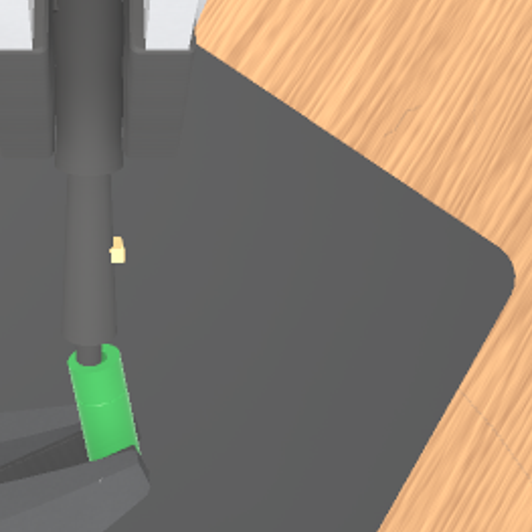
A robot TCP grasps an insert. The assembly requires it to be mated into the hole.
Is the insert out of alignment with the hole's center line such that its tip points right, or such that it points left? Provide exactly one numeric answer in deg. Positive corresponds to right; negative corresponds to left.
-11
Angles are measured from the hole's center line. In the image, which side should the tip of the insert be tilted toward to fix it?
Right
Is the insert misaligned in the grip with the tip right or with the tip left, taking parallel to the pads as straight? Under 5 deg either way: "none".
none
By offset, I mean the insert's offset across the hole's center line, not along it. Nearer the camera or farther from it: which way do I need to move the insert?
Farther from it.
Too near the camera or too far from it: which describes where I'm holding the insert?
Too near the camera.
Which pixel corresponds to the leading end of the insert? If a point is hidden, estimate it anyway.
[89, 359]
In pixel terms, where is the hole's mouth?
[93, 358]
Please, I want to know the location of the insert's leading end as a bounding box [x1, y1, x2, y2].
[75, 352, 102, 366]
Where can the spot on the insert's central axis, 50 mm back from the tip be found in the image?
[89, 37]
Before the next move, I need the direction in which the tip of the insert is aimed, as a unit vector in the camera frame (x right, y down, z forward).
[0.00, 0.96, 0.27]
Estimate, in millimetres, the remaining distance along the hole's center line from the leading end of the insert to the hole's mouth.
4.0 mm
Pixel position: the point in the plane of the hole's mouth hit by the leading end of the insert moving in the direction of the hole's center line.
[94, 382]
